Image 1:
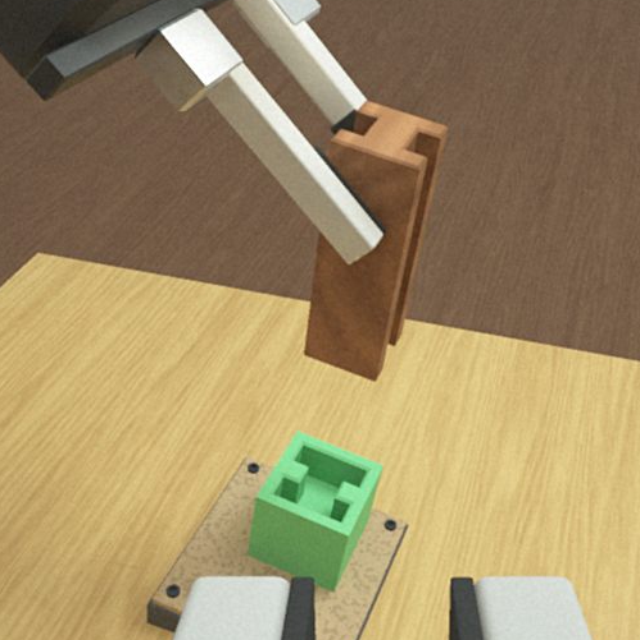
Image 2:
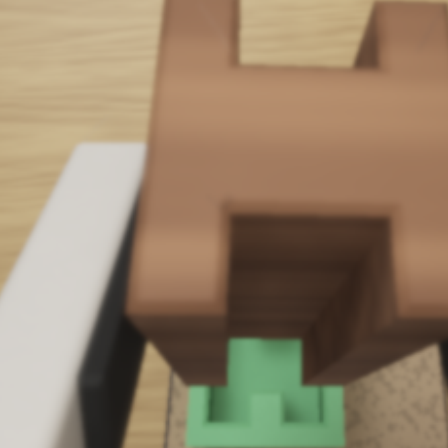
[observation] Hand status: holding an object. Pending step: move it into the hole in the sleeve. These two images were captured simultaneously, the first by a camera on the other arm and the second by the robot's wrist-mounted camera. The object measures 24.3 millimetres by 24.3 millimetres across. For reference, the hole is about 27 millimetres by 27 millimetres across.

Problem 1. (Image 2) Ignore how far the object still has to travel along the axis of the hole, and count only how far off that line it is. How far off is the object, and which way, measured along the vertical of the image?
1 mm toward the top
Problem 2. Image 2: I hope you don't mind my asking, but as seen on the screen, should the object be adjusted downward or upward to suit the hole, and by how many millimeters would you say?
Downward, 1 mm
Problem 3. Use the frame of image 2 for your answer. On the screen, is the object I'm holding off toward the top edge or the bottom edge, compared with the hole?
top
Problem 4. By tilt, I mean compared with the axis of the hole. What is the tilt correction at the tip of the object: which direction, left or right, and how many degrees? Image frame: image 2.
Right, 2.4°
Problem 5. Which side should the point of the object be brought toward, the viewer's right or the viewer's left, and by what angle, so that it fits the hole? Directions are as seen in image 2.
The viewer's right, 2.4°
